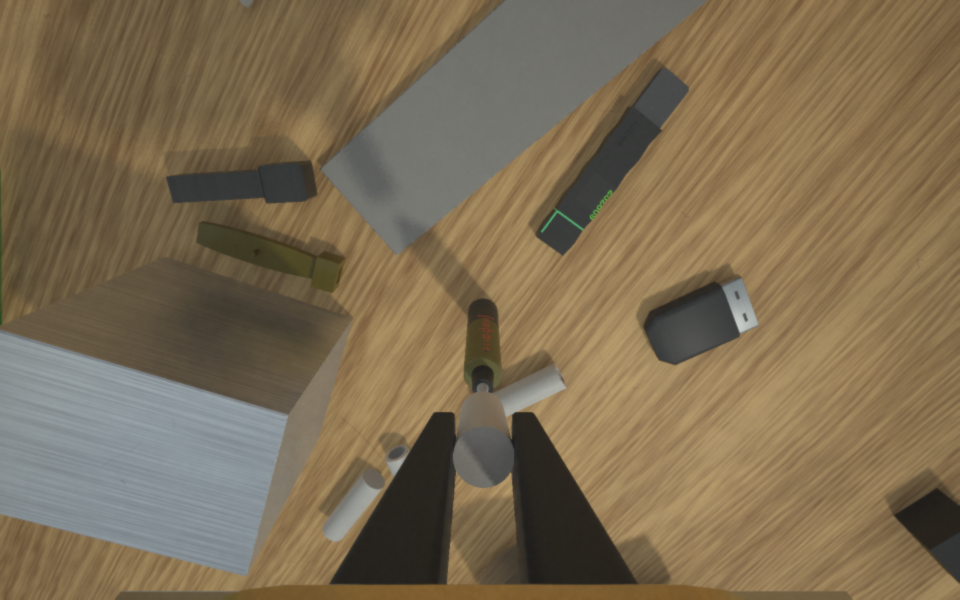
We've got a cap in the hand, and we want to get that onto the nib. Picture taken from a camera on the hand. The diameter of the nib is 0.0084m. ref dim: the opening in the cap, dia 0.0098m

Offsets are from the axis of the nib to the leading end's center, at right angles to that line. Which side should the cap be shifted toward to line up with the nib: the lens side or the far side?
the far side
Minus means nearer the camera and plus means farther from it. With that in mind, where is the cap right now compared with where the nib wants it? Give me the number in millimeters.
-2.5 mm
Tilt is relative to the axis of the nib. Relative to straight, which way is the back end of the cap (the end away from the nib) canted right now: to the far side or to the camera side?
Camera side
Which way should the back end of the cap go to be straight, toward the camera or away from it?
Away from the camera, by 20.5°.
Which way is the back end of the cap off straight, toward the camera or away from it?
Toward the camera, by 20.5°.
